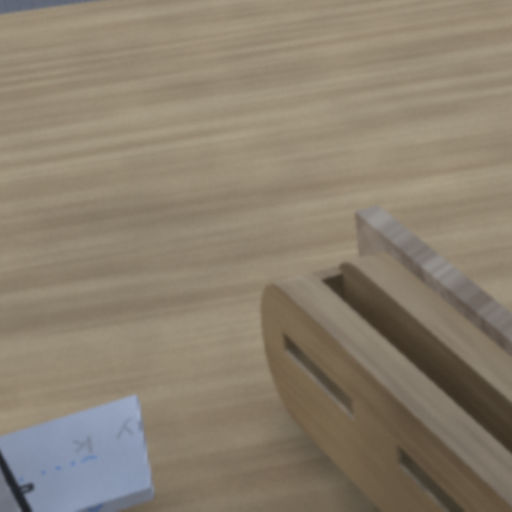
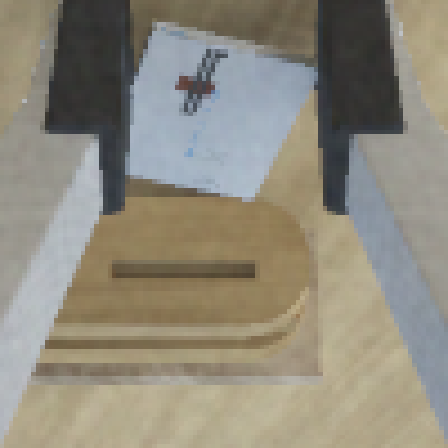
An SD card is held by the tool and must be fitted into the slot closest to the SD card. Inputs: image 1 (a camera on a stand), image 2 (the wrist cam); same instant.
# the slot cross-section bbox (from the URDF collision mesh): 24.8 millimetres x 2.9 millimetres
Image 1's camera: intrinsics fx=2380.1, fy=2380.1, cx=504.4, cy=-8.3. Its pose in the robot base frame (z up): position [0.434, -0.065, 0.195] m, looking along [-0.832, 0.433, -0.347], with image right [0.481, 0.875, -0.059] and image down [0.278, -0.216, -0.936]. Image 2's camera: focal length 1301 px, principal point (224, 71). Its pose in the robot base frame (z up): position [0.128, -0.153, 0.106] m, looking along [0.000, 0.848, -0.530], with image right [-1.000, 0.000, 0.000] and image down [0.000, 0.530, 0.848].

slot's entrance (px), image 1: (317, 374)
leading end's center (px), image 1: (145, 445)
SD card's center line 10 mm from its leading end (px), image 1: (79, 465)
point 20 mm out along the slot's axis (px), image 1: (194, 413)
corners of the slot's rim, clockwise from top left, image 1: (283, 333), (351, 400), (352, 417), (285, 350)
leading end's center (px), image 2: (177, 180)
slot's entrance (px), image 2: (183, 269)
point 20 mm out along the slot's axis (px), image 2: (180, 218)
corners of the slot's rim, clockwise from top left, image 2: (111, 261), (255, 261), (255, 276), (110, 276)
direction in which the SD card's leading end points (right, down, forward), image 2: [-0.29, 0.64, 0.71]
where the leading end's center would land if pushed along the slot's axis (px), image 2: (182, 255)
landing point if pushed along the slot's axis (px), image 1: (319, 390)
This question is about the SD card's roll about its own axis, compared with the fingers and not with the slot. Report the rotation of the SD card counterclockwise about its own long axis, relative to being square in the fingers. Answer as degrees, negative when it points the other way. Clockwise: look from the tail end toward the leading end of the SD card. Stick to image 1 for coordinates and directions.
-2
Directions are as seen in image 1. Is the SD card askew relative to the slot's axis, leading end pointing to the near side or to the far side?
near side
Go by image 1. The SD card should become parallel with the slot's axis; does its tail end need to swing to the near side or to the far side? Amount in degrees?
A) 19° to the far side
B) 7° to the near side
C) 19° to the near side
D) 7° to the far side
C
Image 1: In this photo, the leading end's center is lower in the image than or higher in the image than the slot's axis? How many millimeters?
2.3 mm lower
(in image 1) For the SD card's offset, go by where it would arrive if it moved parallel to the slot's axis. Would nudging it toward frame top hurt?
No
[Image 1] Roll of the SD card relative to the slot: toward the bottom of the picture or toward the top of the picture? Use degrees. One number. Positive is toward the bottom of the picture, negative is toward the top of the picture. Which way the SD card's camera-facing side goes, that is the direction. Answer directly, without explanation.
+3
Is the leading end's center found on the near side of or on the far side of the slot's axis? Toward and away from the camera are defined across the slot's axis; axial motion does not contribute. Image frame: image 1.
far side
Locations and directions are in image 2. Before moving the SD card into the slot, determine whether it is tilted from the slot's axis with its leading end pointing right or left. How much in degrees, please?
17° left
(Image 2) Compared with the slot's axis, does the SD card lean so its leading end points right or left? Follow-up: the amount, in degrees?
17° left
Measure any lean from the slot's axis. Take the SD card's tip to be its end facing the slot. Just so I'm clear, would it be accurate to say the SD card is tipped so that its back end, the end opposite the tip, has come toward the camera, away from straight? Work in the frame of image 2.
No
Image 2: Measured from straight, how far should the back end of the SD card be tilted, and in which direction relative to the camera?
9°, toward the camera
